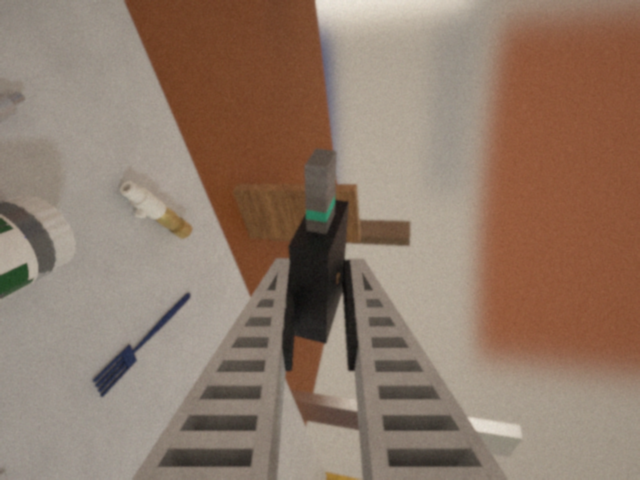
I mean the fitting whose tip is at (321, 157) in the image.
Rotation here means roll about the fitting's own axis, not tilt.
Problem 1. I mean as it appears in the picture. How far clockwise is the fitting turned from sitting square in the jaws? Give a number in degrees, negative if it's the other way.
16
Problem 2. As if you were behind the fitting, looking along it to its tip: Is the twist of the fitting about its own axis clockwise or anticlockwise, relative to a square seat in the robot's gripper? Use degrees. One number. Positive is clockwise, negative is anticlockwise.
-16
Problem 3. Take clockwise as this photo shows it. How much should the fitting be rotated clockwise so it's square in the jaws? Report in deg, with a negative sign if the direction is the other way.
-16
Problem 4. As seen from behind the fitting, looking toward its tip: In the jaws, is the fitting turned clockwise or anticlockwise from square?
anticlockwise
